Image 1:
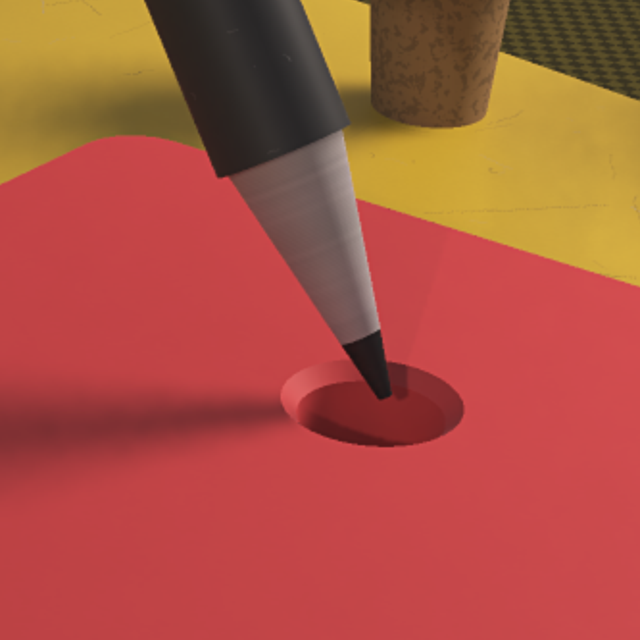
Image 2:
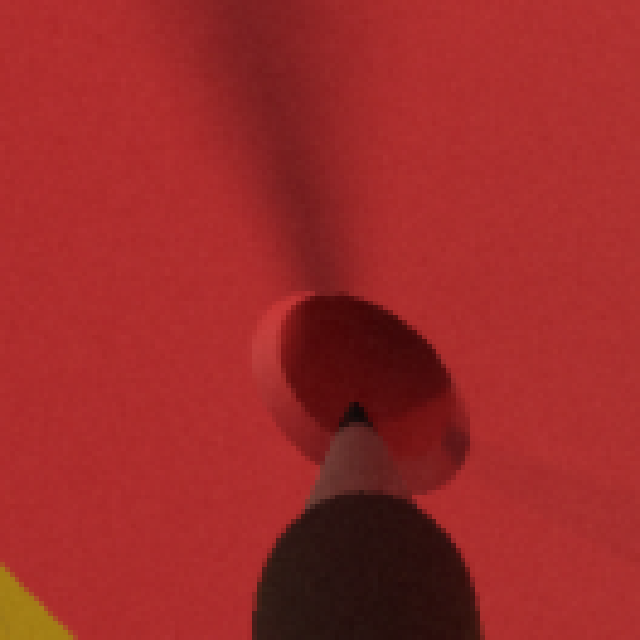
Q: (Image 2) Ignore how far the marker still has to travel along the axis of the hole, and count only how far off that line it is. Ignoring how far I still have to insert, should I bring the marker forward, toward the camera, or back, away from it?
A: I should bring it forward.
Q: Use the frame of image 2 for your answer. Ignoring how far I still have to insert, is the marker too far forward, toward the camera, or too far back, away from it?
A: It's too far back.
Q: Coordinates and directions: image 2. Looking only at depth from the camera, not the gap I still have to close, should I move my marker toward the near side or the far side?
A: Toward the near side.
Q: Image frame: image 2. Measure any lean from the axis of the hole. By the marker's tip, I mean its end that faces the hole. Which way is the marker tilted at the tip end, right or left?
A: Left
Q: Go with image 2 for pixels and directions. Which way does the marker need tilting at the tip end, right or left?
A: Right
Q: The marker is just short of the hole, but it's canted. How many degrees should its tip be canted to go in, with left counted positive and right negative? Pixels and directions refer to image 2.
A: -11°
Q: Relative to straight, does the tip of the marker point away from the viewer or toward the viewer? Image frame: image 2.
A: away
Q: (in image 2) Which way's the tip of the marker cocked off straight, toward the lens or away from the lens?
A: Away
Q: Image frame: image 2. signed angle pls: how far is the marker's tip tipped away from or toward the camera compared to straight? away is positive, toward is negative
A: +31°
